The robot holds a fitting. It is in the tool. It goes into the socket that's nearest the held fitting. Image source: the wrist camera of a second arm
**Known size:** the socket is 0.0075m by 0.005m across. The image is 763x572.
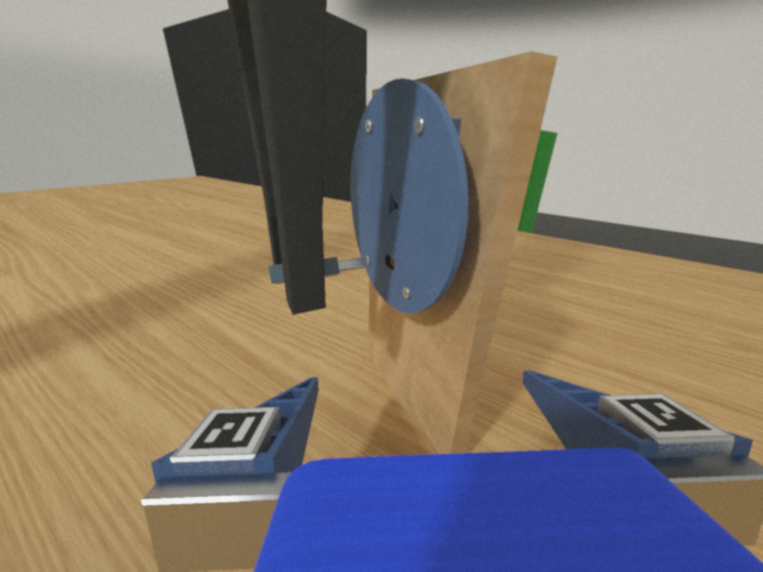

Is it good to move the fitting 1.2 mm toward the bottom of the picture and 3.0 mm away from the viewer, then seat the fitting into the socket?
Not yet. That move goes the wrong way. Tilt the fitting's rear end 12 degrees toward the viewer, pivoting on its tip. Twist it 28 degrees clockwise, as seen from its rear end. Shift the fitting 1.2 mm toward the bottom of the picture and 3.0 mm toward the viewer. Then guide it straight in.
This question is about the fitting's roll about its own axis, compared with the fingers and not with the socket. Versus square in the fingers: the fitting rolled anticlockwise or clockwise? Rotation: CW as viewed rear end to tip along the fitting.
Anticlockwise
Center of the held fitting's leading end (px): (365, 262)
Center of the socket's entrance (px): (389, 262)
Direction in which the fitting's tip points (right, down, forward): [0.97, -0.15, 0.21]
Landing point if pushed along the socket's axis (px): (385, 259)
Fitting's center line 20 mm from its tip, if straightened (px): (313, 270)
